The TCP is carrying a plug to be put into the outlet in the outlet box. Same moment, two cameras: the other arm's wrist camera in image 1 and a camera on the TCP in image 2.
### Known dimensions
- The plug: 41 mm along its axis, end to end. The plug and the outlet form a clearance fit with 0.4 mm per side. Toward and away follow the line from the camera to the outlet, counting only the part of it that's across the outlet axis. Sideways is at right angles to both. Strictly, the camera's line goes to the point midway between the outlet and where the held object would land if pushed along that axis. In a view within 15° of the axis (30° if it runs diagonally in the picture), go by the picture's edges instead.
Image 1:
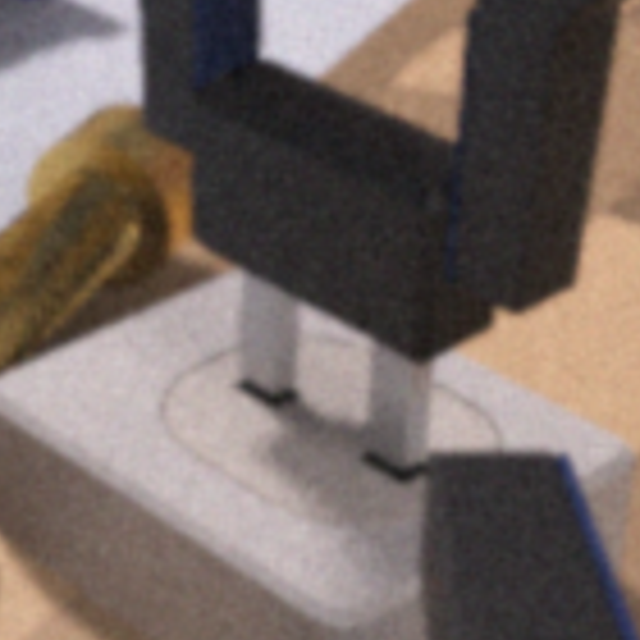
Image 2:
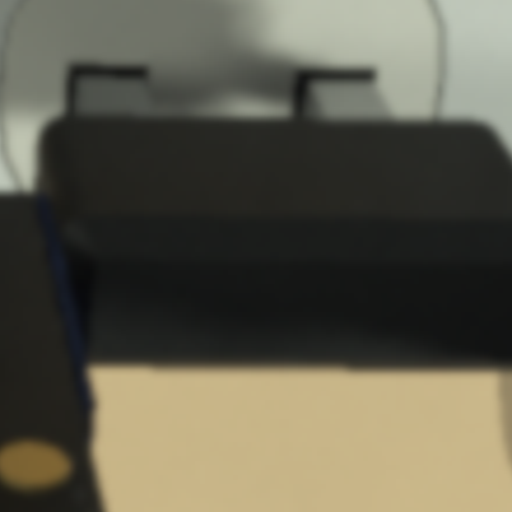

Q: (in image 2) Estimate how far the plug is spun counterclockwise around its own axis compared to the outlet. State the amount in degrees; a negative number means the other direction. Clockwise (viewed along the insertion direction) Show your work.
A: Across its leading end, its midline runs from (74, 94) to (369, 98)
Matched to the outlet, that would run from (74, 94) to (369, 98)
So it's rolled about 0°
Answer: 0

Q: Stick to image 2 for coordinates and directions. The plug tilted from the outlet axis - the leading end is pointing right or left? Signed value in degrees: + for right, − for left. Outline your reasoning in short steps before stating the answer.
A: Leading end at (222, 96)
30 mm back along its center line: (287, 244)
If it were straight, that would be at (287, 242)
The difference has a component of 1.2 px left
At about 12.28 px/mm, that's 1.2 / 12.28 = 0.1 mm
Its rear end leans asin(0.1 / 30) = 0° that way
Answer: 0

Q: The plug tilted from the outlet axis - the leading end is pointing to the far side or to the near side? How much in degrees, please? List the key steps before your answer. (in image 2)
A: Leading end at (222, 96)
30 mm back along its center line: (287, 244)
If it were straight, that would be at (287, 242)
The difference has a component of 0.7 px to the far side
At about 10.55 px/mm, that's 0.7 / 10.55 = 0.1 mm
Its rear end leans asin(0.1 / 30) = 0° that way
Answer: 0°
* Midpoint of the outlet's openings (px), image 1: (330, 425)
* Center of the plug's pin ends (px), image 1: (330, 417)
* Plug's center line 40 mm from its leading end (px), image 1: (346, 124)
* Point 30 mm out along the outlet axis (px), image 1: (340, 211)
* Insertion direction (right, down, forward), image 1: [0.00, 0.85, 0.52]
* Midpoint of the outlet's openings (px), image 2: (220, 91)
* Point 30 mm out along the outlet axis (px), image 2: (284, 236)
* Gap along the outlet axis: 1.3 mm
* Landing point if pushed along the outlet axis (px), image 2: (220, 91)
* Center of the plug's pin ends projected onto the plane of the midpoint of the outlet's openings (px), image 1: (329, 426)
